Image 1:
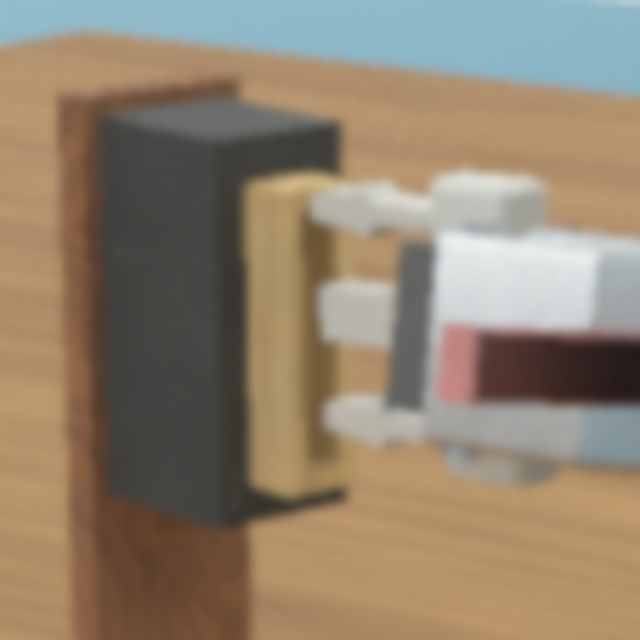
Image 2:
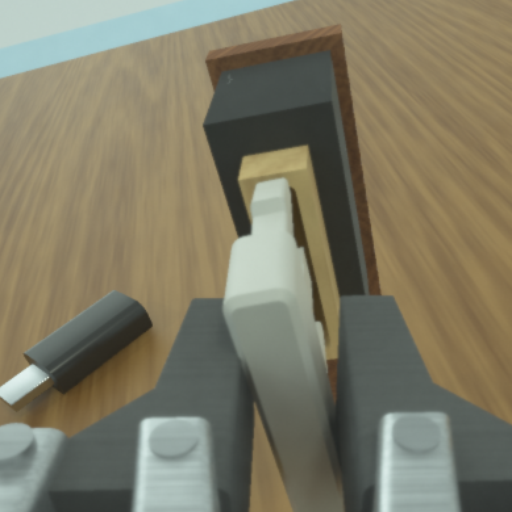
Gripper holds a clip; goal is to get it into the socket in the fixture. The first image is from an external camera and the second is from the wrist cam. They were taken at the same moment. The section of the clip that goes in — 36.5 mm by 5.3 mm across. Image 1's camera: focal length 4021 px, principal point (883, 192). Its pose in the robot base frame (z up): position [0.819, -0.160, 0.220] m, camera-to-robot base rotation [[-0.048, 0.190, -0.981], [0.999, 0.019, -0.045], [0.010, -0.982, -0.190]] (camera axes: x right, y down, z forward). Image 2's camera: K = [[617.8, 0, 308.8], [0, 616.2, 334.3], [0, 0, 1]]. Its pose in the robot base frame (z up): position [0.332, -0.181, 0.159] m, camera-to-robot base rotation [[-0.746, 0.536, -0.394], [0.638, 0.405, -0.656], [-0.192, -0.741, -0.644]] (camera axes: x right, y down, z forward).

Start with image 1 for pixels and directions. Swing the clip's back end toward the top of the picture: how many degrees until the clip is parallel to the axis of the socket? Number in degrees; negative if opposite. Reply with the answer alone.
-5

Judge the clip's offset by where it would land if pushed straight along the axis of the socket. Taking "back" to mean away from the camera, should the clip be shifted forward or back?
back

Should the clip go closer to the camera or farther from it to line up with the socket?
Farther

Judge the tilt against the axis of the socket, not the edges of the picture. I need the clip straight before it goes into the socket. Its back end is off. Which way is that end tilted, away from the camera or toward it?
Away from the camera.

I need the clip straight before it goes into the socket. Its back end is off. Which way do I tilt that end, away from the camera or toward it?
Toward the camera.

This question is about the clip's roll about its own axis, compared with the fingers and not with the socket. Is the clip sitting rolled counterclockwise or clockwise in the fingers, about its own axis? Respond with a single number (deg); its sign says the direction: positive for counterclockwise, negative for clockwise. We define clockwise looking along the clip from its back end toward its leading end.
11

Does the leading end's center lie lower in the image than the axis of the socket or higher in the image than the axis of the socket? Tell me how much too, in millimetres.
Higher, 4.5 mm

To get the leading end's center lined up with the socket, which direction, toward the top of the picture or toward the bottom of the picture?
Down

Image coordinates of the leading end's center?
(332, 309)

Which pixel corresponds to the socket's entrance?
(321, 339)

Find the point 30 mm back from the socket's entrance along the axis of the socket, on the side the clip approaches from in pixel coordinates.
(461, 376)

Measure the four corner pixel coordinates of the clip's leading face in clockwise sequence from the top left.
(310, 193), (340, 188), (354, 422), (325, 430)

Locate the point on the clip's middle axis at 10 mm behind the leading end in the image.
(382, 315)

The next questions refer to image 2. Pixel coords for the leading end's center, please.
(292, 266)

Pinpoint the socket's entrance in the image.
(298, 278)

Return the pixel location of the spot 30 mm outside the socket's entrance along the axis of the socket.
(293, 397)

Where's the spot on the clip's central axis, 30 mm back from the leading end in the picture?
(294, 377)

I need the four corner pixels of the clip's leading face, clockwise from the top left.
(254, 183), (286, 177), (324, 335), (297, 340)

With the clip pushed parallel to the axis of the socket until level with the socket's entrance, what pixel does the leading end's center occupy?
(293, 257)

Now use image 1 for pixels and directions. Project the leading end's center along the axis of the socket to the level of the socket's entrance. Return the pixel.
(320, 306)
